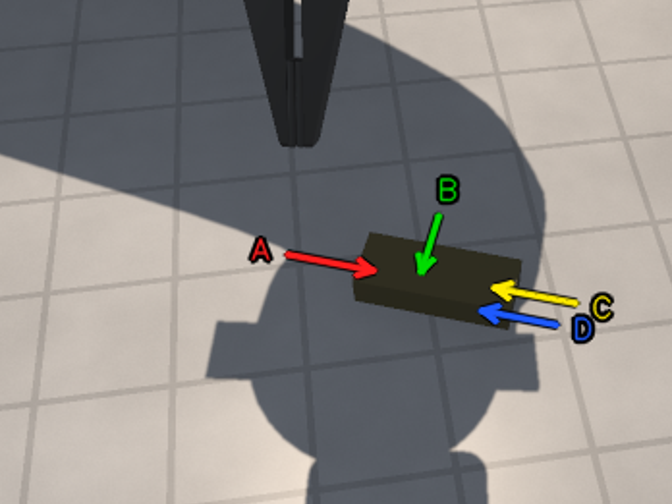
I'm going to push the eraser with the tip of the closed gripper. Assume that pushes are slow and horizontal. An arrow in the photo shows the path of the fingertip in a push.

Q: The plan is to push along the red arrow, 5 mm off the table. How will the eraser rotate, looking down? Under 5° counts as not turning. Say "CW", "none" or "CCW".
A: none
